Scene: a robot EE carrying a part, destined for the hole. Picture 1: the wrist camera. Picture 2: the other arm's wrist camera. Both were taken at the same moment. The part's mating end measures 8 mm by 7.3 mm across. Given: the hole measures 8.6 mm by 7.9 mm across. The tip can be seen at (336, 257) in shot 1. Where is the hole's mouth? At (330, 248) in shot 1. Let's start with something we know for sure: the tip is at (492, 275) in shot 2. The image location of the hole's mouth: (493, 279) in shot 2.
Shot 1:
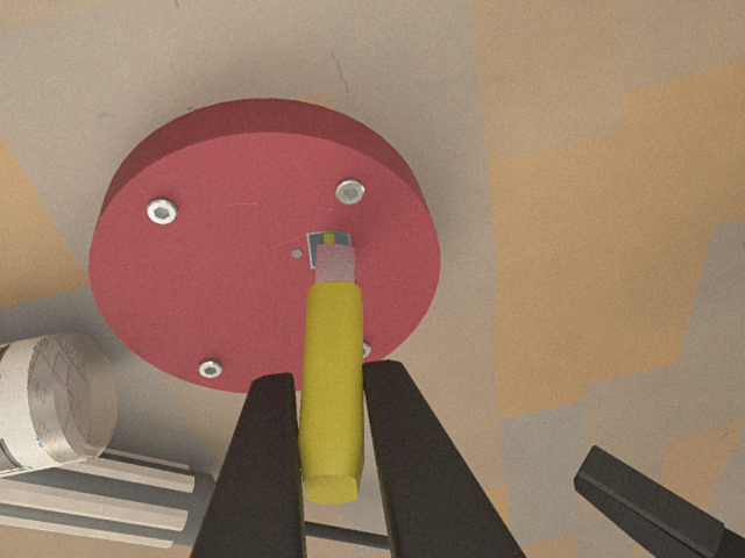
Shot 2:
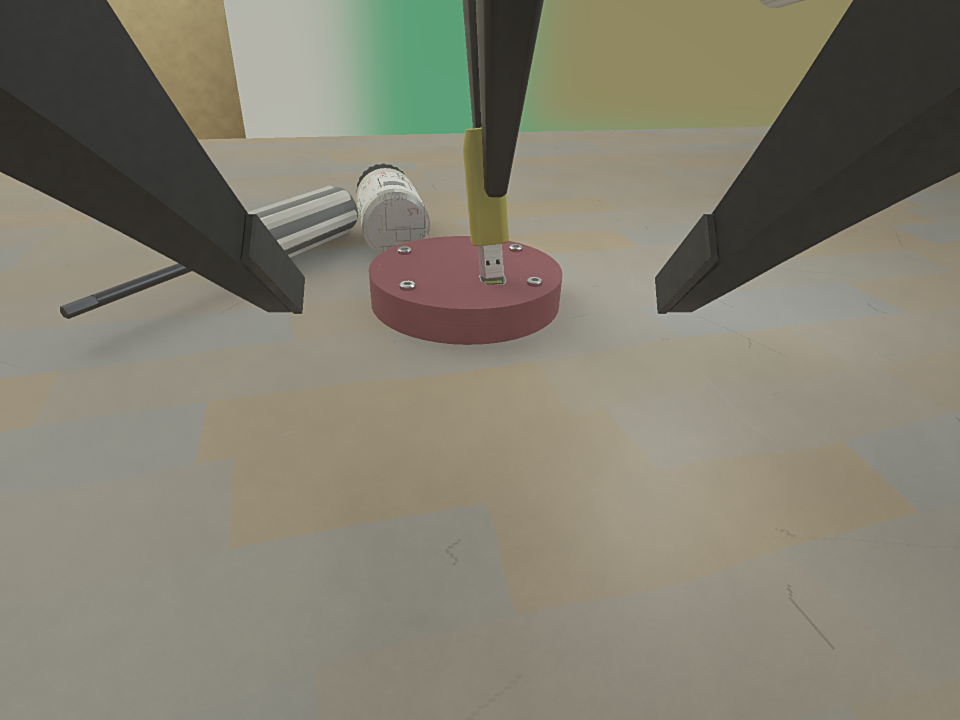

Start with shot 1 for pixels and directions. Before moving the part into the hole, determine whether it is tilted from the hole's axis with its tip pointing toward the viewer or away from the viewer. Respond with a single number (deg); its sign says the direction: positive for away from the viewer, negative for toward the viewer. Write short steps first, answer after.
If it were straight, the part would be seen about 40° from end-on
It's seen about 46° from end-on
Its back end leans 46 - 40 = 6° away from the viewer, so its tip points toward the viewer
Answer: -6

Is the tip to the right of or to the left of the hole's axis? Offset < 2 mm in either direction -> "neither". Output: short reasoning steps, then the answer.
Tip at (336, 257), hole at (330, 248)
Gap along the axis ≈ 2.2 mm
Pushed straight in, it lands at (335, 250)
Its miss has a component of 5.4 px to the right
Scale that way ≈ 4.89 px/mm
Offset = 5.4 / 4.89 = 1.1 mm
Answer: neither

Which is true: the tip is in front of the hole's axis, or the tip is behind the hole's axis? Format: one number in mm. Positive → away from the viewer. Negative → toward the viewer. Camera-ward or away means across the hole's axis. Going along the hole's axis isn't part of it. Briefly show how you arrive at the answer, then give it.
Shot 1: tip at (336, 257), hole at (330, 248)
Shot 2: tip at (492, 275), hole at (493, 279)
Let g be the gap along the axis, d the offset away from shot 1's camera, and s the offset to the right in shot 1
s ≈ 1.1 mm
In shot 1 it looks 1.9 mm out along the axis: 0.63 g + 0.77 d - 0.01 s = 1.9
In shot 2 it looks 1.5 mm out along the axis: 0.92 g - 0.09 d - 0.38 s = 1.5
Solving: g = 2.2 mm, d = 0.7 mm
Answer: 0.7

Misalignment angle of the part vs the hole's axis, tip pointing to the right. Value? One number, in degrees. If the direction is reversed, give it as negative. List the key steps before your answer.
Tip at (336, 257)
30 mm back along its center line: (333, 382)
If it were straight, that would be at (354, 370)
The difference has a component of 22.6 px to the left
At about 5.92 px/mm, that's 22.6 / 5.92 = 3.8 mm
Its back end leans asin(3.8 / 30) = 7° that way, so its tip points to the right
Answer: 7
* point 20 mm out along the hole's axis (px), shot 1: (340, 318)
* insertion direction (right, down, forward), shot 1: [-0.14, -0.66, 0.74]
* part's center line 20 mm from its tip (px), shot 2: (488, 219)
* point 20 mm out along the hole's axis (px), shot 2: (495, 225)
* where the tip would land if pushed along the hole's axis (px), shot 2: (492, 281)
